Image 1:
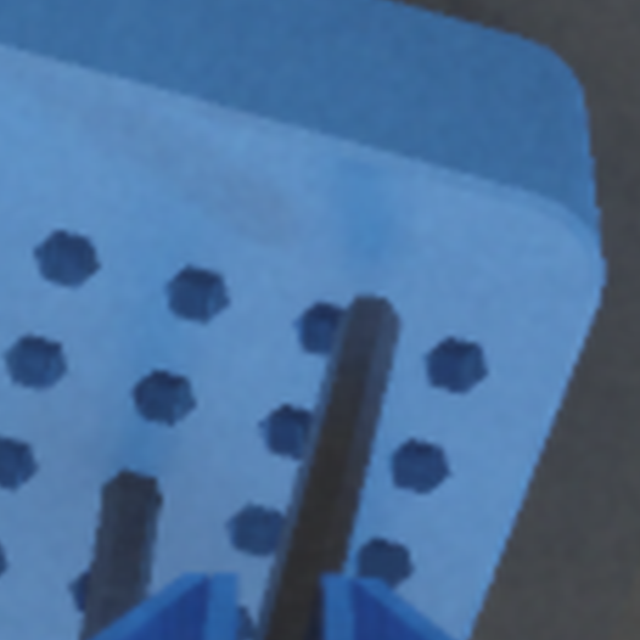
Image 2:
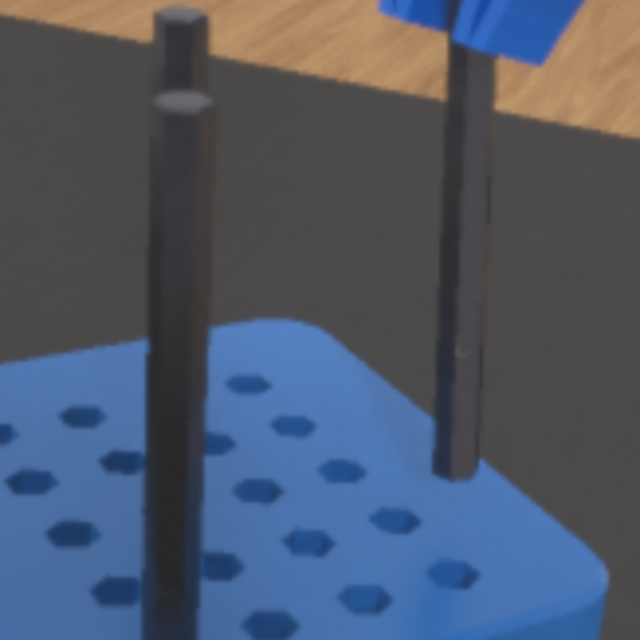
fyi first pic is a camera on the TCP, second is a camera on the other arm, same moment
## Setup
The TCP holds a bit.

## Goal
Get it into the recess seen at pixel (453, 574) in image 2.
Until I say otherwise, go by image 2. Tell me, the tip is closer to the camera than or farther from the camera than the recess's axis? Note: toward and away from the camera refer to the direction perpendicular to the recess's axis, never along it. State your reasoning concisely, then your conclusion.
Image 2: tip at (455, 473), recess at (453, 574)
Image 1: tip at (371, 318), recess at (455, 365)
Let g be the gap along the axis, d the offset away from image 2's camera, and s the offset to the right in image 2
s ≈ -0.9 mm
In image 2 it looks 9.1 mm out along the axis: 0.84 g + 0.55 d = 9.1
In image 1 it looks -3.4 mm out along the axis: 0.51 g - 0.71 d - 0.48 s = -3.4
Solving: g = 5.0 mm, d = 9.0 mm
Answer: farther

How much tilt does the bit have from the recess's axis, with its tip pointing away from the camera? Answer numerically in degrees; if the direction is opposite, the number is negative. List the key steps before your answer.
If it were straight, the bit would be seen about 60° from end-on
It's seen about 65° from end-on
Its rear end leans 65 - 60 = 5° farther from the camera, so its tip points closer to the camera
Answer: -5

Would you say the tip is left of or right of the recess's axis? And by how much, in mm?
left, 0.9 mm

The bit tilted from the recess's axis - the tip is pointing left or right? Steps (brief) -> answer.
Tip at (455, 473)
30 mm back along its center line: (468, 152)
If it were straight, that would be at (491, 163)
The difference has a component of 24.3 px left
At about 11.91 px/mm, that's 24.3 / 11.91 = 2.0 mm
Its rear end leans asin(2.0 / 30) = 4° that way, so its tip points right
Answer: right
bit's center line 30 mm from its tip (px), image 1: (313, 546)
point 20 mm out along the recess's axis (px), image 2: (477, 372)
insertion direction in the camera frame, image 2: [-0.11, 0.88, 0.47]
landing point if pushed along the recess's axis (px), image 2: (449, 519)
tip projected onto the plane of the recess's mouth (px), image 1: (372, 283)
